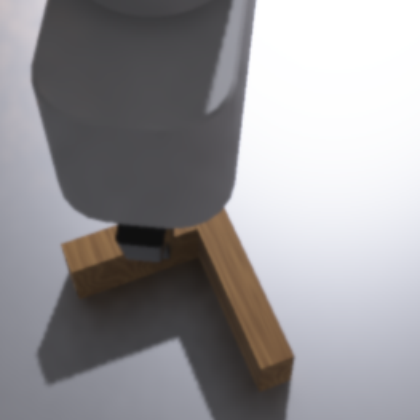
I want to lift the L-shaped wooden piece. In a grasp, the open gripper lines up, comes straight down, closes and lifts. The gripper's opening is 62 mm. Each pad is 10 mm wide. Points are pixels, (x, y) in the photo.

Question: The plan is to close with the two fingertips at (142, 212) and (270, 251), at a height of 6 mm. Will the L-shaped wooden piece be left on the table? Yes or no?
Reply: Yes
